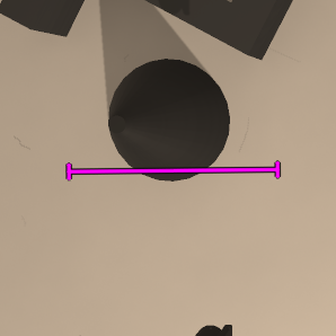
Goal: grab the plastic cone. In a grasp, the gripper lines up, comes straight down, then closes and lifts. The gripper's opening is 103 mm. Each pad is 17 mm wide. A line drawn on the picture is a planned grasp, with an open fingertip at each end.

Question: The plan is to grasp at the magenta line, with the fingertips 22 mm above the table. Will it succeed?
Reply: No
